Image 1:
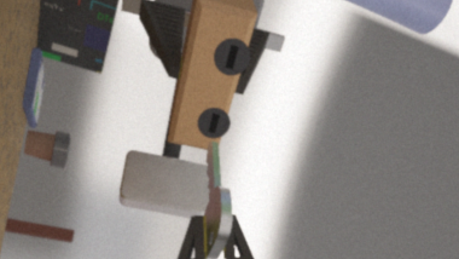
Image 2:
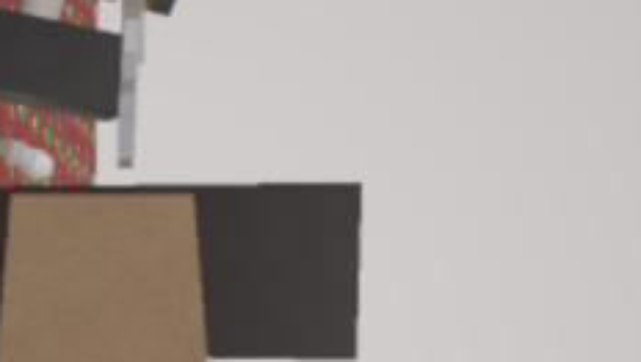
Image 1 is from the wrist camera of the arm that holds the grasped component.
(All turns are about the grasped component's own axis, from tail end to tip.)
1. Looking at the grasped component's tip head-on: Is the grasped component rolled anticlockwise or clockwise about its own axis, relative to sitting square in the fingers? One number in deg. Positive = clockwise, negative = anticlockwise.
-19
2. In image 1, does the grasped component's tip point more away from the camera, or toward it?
away
